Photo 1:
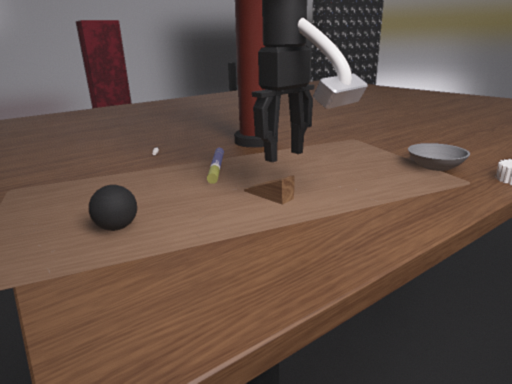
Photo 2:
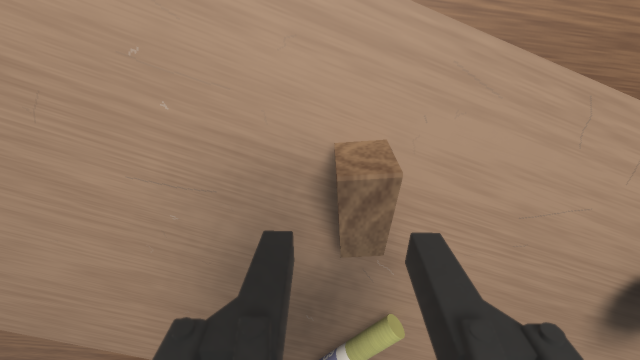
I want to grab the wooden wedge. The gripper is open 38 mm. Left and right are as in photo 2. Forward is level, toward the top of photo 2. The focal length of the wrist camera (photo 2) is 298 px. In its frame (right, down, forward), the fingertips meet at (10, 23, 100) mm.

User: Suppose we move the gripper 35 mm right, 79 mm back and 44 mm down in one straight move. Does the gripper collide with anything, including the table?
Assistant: No.
